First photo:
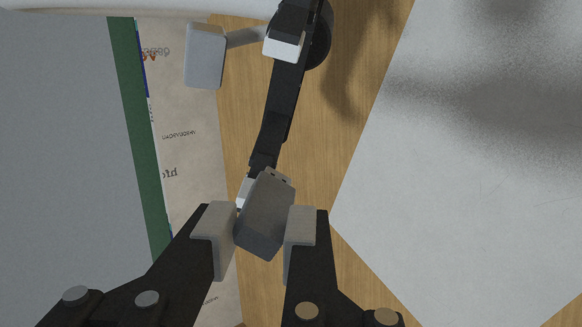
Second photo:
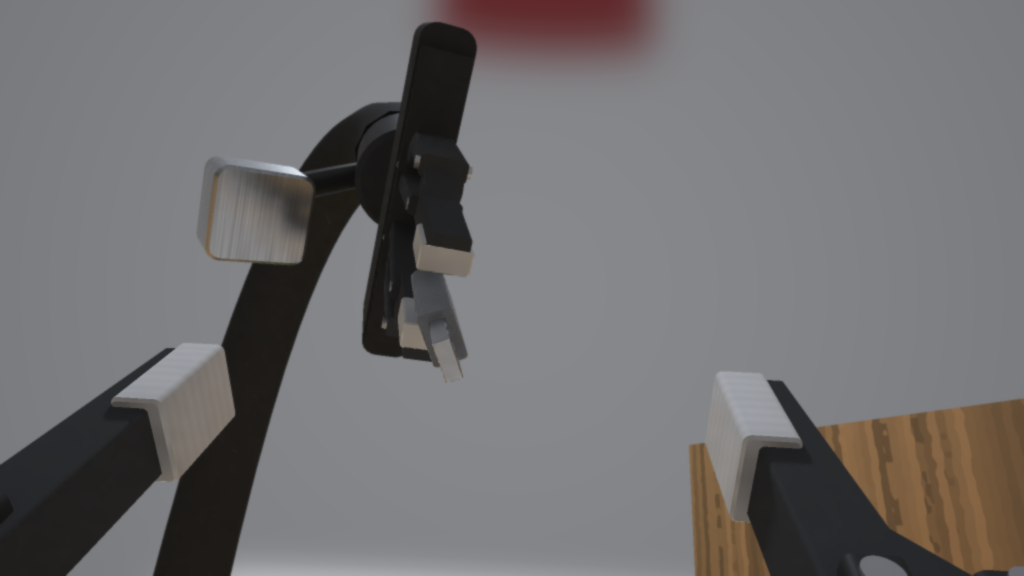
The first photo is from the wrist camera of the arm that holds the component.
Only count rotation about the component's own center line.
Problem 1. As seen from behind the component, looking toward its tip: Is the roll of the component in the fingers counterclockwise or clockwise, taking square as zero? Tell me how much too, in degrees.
Clockwise, 29°
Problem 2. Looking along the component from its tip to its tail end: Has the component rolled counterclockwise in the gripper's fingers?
Yes
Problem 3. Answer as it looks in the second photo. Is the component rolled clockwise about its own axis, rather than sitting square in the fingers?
No
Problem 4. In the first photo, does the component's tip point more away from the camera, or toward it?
Away
